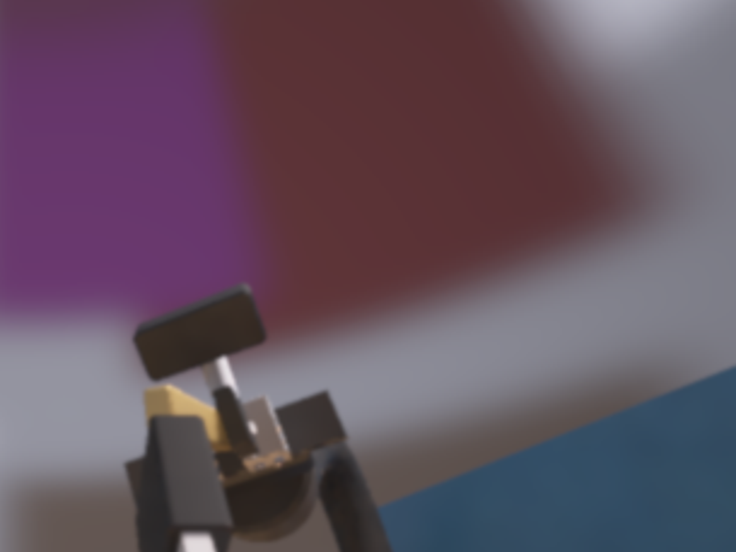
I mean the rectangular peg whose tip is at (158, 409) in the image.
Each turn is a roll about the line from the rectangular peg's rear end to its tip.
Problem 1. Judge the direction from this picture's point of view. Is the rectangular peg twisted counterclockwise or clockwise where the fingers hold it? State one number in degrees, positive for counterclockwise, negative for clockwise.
-12

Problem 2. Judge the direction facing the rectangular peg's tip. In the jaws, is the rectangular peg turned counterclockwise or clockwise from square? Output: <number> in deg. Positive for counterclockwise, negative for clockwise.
-12

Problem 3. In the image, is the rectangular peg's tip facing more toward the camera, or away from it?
toward
